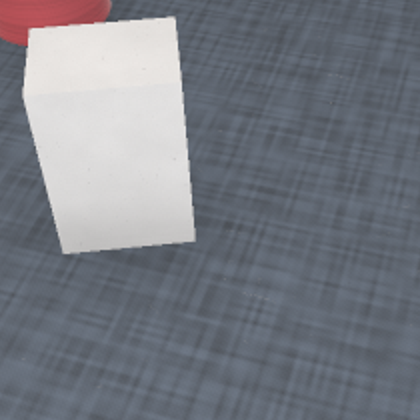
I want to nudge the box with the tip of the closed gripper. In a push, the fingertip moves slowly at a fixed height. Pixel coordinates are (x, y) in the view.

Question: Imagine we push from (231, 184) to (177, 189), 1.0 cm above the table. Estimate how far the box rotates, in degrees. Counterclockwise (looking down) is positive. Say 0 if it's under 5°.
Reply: 0
